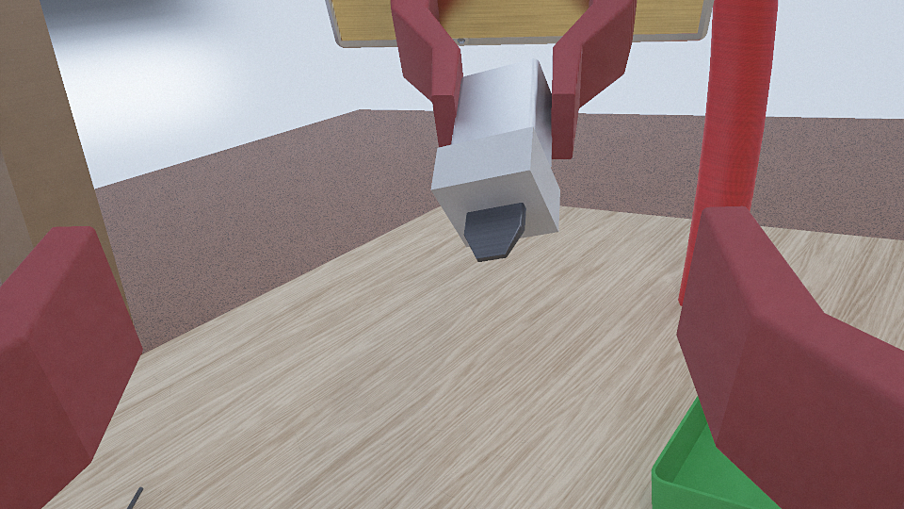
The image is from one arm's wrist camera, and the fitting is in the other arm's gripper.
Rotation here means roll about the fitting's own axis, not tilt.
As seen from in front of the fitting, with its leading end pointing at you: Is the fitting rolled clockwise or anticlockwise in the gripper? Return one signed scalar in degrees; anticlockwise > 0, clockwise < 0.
17

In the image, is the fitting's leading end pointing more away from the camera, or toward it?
Toward

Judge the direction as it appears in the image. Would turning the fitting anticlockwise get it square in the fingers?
No
